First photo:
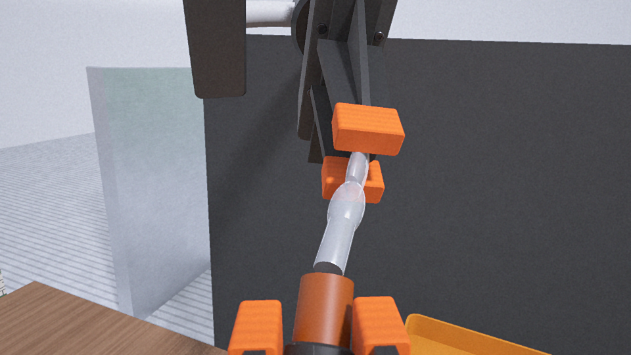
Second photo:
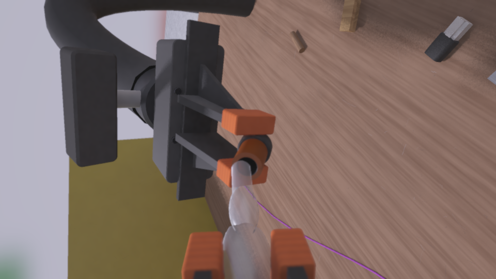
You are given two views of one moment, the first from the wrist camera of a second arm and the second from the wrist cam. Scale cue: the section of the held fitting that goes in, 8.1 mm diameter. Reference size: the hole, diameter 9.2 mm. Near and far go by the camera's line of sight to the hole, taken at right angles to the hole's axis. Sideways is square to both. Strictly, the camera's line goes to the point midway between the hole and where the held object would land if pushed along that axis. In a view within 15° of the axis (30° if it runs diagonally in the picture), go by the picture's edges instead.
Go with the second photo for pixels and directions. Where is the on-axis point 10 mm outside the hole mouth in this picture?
(241, 178)
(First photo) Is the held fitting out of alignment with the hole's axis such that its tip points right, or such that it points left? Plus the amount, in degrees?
Left, 9 degrees
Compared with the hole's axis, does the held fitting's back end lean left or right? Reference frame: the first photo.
Right
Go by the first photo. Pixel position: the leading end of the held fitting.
(328, 271)
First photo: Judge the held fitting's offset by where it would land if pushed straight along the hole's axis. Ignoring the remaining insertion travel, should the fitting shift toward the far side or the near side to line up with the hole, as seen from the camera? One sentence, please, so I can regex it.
It should shift toward the far side.
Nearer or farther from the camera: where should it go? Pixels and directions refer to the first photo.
farther
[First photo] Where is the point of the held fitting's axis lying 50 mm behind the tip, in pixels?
(361, 158)
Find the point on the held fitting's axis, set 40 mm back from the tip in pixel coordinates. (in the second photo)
(246, 247)
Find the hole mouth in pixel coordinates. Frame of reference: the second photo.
(246, 166)
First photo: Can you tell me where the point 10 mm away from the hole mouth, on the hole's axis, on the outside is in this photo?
(330, 246)
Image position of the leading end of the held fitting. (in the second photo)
(240, 167)
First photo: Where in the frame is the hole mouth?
(327, 281)
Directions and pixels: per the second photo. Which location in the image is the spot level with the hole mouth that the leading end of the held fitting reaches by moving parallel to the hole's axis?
(241, 165)
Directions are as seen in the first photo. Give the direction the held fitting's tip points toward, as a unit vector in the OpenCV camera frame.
[-0.26, 0.62, -0.74]
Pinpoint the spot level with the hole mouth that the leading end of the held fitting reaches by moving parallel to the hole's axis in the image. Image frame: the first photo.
(327, 279)
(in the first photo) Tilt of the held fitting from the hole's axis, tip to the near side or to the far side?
Near side
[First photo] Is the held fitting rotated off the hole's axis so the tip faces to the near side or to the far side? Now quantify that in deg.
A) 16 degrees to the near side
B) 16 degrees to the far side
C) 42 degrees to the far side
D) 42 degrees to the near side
A
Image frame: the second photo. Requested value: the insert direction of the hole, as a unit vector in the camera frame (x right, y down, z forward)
[0.20, -0.38, 0.90]
